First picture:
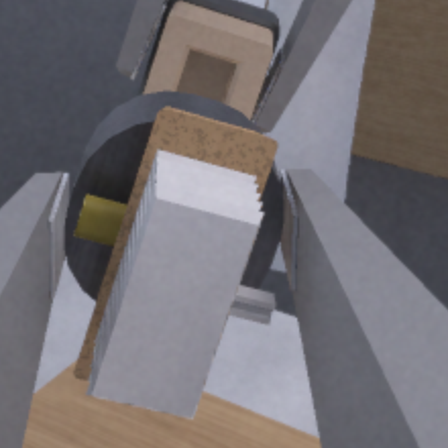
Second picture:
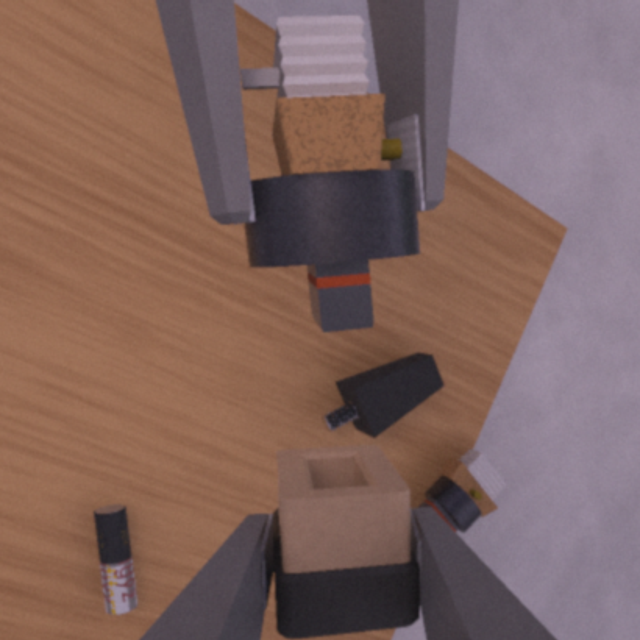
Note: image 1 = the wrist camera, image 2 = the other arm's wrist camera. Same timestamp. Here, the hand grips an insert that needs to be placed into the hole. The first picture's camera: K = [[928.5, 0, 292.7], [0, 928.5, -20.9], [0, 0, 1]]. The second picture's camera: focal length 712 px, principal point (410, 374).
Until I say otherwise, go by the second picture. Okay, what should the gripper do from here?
Tilt the insert's tail end 4 degrees right and 4 degrees away from the camera, pivoting on its tip. Move the insert 2 mm left and 1 mm away from the camera. Then guide it straight in.
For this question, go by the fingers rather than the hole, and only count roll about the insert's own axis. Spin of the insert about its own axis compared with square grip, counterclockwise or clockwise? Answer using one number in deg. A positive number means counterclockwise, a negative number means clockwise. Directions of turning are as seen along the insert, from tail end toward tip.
-17
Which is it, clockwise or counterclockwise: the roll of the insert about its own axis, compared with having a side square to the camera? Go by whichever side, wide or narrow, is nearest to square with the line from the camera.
Counterclockwise
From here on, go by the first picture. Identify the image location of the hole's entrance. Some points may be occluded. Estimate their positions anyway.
(194, 114)
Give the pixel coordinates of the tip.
(176, 161)
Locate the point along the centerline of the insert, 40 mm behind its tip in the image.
(174, 273)
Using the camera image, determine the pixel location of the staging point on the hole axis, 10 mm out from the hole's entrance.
(190, 132)
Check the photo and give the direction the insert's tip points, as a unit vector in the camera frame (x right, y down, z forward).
[-0.12, -0.17, 0.98]
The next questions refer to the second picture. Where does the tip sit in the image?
(340, 322)
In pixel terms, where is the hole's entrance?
(336, 468)
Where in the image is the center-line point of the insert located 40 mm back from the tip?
(318, 95)
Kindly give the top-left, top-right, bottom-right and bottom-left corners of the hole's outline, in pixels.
(306, 454), (353, 452), (371, 484), (314, 487)
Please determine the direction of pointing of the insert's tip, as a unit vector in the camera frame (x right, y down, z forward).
[0.08, 0.98, 0.20]
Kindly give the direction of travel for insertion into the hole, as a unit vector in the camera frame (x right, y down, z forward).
[0.01, 0.99, 0.13]
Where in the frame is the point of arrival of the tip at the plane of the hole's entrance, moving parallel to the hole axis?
(344, 469)
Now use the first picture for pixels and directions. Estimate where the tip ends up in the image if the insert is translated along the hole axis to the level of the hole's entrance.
(189, 106)
